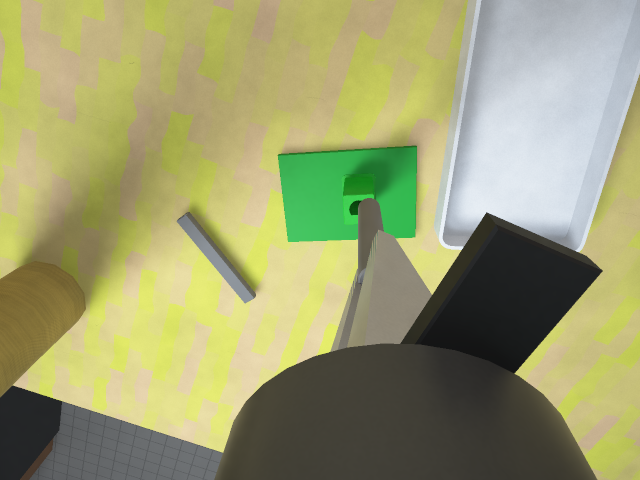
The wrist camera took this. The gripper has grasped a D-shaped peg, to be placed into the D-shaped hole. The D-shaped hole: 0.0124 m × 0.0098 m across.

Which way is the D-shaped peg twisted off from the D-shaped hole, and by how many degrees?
Clockwise, 27°
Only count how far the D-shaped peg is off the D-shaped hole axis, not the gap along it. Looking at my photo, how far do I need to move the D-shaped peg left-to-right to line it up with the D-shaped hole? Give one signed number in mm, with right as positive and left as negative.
-5.9 mm
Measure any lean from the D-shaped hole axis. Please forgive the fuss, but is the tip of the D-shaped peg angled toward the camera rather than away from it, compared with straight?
No
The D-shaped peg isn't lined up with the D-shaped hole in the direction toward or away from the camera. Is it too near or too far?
Too near
